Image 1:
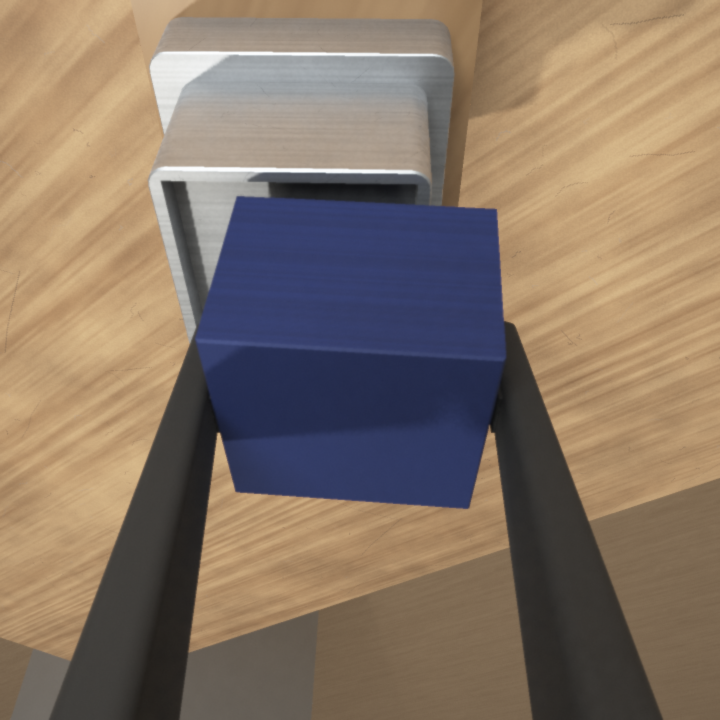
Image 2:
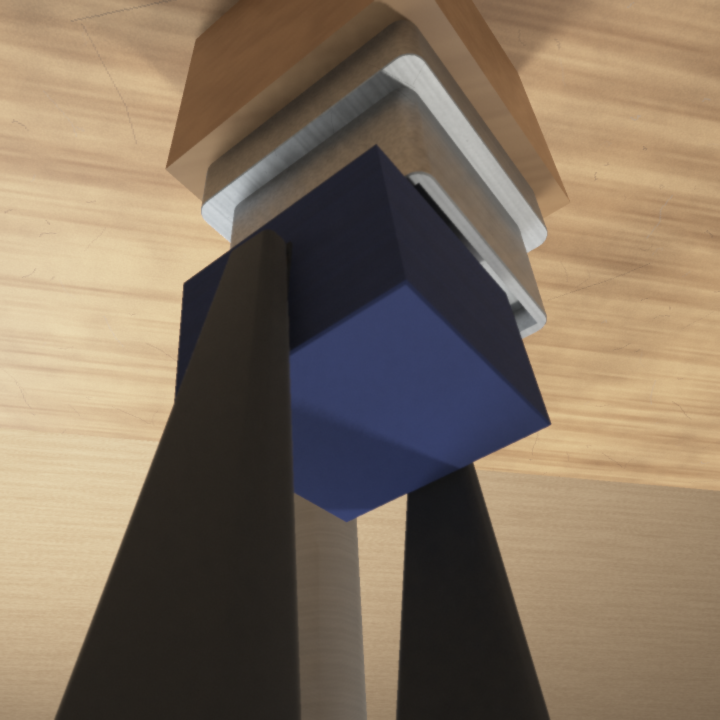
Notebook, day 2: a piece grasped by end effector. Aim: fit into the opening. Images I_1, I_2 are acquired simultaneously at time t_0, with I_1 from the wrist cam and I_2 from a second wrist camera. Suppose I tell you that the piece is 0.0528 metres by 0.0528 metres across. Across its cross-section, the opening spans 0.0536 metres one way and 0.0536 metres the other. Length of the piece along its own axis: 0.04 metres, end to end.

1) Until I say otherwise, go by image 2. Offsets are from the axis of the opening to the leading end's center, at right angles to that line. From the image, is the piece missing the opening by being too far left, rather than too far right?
Yes
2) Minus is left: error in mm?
-9 mm
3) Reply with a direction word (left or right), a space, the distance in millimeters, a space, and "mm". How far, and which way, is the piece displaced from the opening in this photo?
left 9 mm
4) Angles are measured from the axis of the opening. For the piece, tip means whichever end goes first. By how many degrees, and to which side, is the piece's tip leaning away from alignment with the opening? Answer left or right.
3 degrees, left
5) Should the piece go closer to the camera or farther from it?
Farther
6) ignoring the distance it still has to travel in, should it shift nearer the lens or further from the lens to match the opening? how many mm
further from the lens, 13 mm
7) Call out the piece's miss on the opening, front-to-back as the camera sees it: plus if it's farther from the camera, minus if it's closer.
-13 mm
